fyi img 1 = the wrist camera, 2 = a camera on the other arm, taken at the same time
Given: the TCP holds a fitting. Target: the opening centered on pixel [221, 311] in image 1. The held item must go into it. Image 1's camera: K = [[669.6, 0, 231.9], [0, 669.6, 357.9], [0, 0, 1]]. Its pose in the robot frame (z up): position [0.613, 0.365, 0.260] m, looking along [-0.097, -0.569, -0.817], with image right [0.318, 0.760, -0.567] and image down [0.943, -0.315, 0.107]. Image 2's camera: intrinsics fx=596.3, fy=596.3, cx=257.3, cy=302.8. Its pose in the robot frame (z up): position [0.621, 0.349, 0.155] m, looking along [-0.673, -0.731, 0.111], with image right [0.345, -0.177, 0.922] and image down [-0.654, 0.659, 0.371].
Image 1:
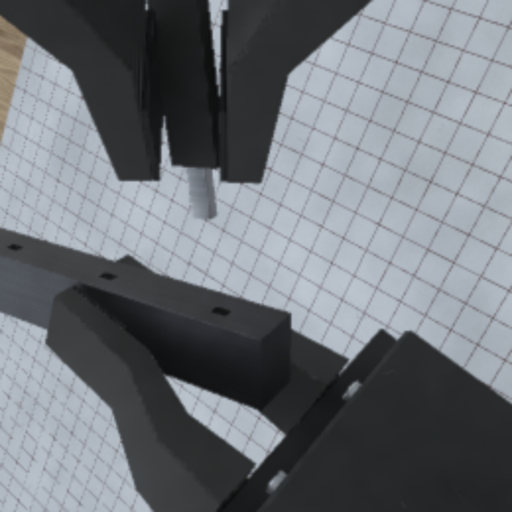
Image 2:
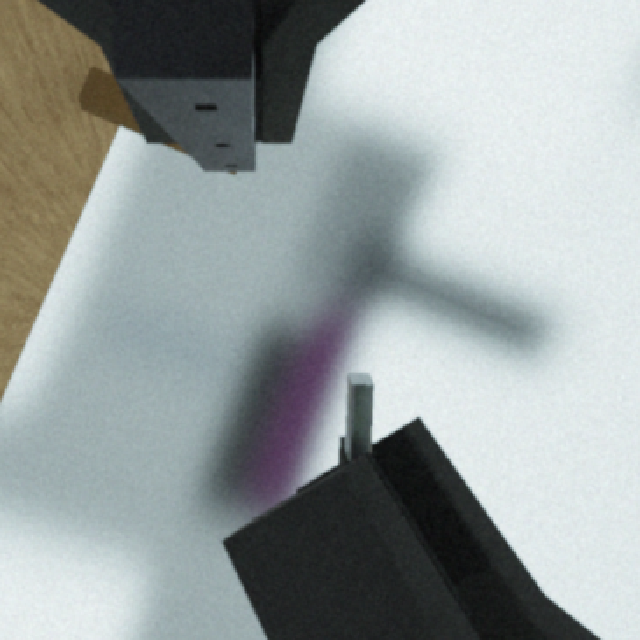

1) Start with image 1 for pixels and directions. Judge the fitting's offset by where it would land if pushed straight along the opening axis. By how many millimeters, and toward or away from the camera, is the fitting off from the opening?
18 mm toward the camera.

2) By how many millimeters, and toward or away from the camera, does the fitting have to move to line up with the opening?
18 mm away from the camera.

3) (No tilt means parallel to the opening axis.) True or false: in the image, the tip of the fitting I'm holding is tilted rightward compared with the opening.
True

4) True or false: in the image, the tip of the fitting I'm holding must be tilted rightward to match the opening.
False

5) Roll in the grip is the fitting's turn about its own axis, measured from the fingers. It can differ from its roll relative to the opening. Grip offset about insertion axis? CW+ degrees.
+32°

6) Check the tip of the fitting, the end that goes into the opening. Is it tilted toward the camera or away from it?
Toward the camera

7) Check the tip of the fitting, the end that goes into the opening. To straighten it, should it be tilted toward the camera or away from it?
Away from it

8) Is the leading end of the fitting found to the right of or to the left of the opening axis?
Left

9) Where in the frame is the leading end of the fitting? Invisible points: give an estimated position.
x=205, y=216

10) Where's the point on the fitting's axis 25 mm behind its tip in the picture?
x=183, y=43

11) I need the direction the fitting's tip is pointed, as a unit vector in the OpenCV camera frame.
[0.10, 0.85, 0.51]

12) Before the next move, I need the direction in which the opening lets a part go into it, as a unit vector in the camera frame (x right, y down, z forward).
[0.02, 0.83, 0.56]

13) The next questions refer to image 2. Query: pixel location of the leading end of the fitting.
x=360, y=378

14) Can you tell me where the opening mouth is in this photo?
x=205, y=107

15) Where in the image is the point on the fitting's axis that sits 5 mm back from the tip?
x=358, y=424

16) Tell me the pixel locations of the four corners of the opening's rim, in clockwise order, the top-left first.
x=192, y=104, x=216, y=104, x=218, y=111, x=195, y=111

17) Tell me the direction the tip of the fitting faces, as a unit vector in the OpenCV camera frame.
[0.00, -0.98, -0.22]

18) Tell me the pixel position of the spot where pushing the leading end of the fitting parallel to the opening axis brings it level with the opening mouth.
x=367, y=89

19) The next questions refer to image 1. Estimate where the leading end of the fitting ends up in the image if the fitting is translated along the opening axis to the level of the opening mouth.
x=212, y=361

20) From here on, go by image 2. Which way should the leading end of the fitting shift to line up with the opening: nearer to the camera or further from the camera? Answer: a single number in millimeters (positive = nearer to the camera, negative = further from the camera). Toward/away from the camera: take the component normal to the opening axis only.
-8

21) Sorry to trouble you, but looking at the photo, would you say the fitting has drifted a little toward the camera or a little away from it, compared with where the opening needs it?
toward
